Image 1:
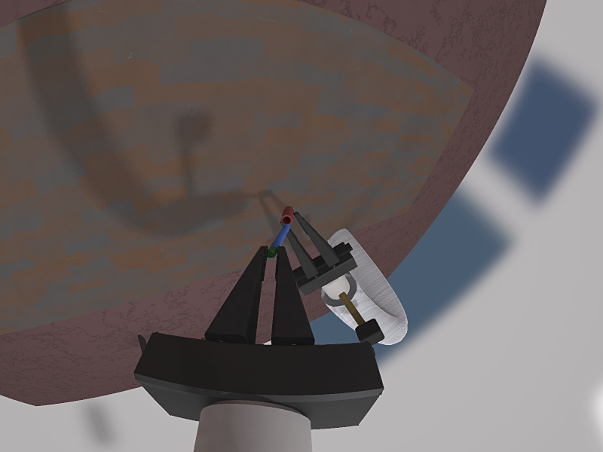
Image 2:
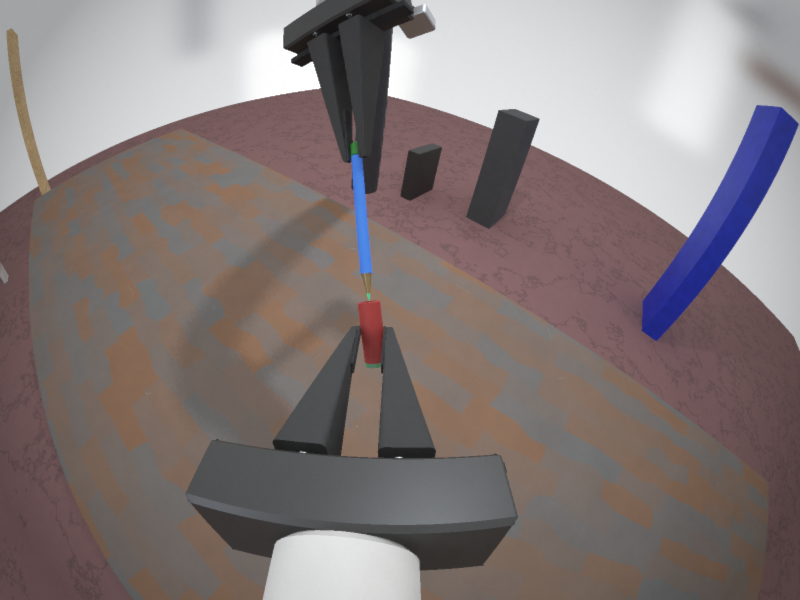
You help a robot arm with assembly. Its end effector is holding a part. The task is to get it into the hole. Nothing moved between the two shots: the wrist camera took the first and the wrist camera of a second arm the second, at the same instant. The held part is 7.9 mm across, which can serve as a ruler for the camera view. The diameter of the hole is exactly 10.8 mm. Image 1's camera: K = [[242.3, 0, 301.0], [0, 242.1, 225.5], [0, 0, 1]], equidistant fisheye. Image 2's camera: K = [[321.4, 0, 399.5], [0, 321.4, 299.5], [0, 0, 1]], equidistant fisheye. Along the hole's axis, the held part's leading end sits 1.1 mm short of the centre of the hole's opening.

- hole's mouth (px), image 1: [286, 220]
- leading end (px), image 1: [288, 223]
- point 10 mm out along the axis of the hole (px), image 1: [286, 223]
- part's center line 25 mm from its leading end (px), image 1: [286, 228]
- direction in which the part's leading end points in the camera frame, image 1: [0.08, -0.23, 0.97]
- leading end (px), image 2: [369, 300]
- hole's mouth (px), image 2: [368, 301]
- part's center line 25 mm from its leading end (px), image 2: [365, 263]
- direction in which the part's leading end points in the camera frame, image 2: [0.11, 0.99, -0.06]
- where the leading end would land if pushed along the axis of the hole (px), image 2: [369, 302]
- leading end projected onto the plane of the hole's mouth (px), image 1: [288, 223]
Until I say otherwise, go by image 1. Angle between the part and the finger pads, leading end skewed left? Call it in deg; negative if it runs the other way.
-7
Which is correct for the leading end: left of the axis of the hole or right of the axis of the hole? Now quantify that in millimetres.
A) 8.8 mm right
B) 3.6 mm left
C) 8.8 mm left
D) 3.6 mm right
D
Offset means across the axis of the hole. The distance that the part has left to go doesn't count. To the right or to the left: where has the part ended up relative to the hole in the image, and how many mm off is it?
To the right, 3.6 mm
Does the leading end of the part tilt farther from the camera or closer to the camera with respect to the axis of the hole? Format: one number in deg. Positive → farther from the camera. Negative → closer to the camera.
5
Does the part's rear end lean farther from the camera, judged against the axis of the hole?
no
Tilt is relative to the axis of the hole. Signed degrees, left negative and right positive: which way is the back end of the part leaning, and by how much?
-5°
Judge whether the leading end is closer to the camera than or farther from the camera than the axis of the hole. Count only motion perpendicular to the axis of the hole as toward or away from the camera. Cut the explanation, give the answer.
farther
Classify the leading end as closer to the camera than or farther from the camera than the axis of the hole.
farther
